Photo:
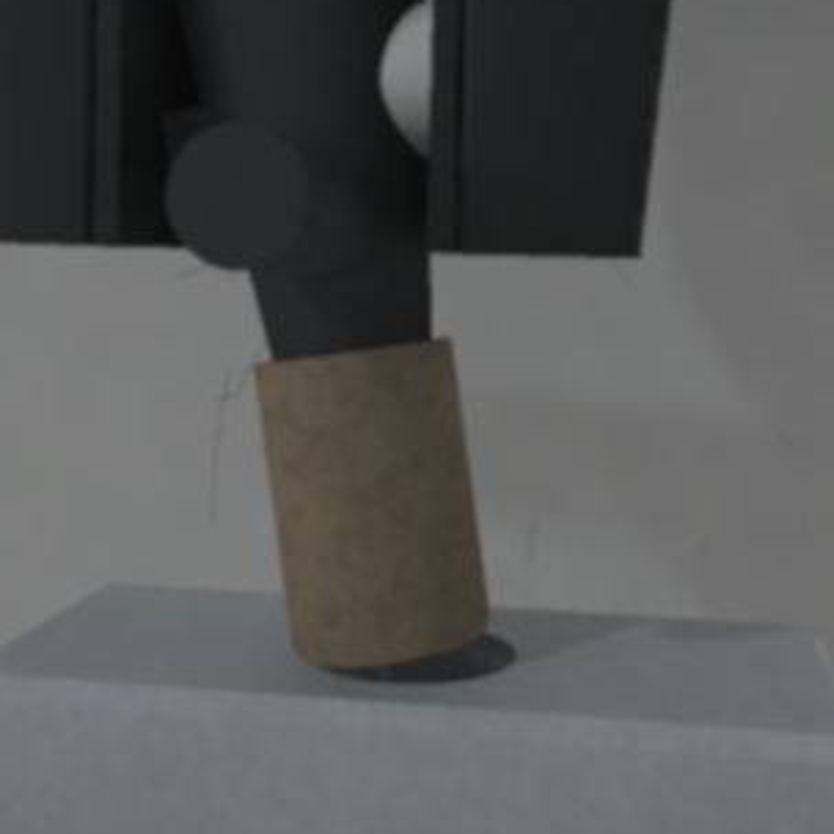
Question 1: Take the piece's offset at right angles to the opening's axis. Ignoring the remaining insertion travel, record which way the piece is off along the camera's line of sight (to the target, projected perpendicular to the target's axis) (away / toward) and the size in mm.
Toward, 1.2 mm
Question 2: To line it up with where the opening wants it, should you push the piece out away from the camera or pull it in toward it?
Push out
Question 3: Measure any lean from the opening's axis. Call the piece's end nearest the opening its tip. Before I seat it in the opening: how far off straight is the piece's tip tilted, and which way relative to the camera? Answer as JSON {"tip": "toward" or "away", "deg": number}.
{"tip": "toward", "deg": 3}
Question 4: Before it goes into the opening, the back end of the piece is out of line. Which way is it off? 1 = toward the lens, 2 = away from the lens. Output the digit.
2
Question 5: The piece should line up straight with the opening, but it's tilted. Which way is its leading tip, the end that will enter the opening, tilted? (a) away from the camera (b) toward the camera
b
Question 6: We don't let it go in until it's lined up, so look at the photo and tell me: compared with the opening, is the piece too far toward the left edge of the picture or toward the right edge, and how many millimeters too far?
Toward the left edge, 1.1 mm
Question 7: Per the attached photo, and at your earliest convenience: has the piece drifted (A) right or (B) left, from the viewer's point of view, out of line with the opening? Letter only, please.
B
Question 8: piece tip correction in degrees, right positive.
-9
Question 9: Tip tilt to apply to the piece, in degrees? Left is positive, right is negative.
+9°
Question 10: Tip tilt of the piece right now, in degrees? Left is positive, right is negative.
-9°
